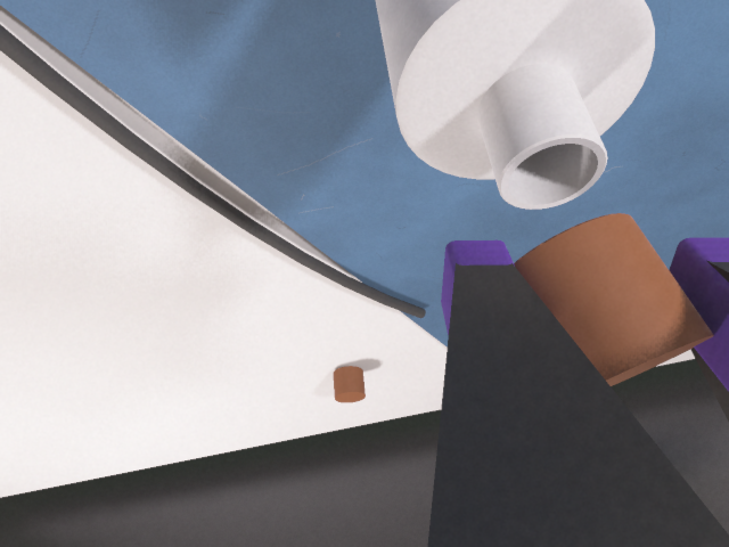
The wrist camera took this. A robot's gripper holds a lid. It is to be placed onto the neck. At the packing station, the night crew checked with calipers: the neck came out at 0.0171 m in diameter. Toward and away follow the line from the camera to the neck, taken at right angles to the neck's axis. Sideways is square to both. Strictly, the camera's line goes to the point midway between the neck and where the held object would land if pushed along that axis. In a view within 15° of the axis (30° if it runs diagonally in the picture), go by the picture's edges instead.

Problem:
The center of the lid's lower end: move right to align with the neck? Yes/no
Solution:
yes
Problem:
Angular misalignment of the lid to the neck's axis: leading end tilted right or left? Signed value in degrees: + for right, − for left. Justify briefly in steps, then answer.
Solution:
Leading end at [561, 255]
20 mm back along its center line: [632, 371]
If it were straight, that would be at [603, 374]
The difference has a component of 28.2 px right
At about 7.59 px/mm, that's 28.2 / 7.59 = 3.7 mm
Its back end leans asin(3.7 / 20) = 11° that way, so its leading end points left
Answer: -11
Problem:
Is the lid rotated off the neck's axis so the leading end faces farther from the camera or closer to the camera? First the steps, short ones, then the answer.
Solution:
If it were straight, the lid would be seen about 60° from end-on
It's seen about 75° from end-on
Its back end leans 75 - 60 = 15° farther from the camera, so its leading end points closer to the camera
Answer: closer
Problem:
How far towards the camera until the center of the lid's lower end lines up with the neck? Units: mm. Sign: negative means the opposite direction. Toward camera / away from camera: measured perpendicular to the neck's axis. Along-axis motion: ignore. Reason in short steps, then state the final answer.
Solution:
Leading end at [561, 255], neck at [552, 176]
Gap along the axis ≈ 11.2 mm
Pushed straight on, it lands at [542, 202]
Its miss has a component of 20.8 px farther from the camera
Scale that way ≈ 3.63 px/mm
Offset = 20.8 / 3.63 = 5.7 mm
Answer: 5.7
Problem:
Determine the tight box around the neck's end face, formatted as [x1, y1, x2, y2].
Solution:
[499, 135, 608, 210]
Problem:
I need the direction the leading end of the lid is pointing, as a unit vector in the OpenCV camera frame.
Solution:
[-0.37, -0.85, 0.39]
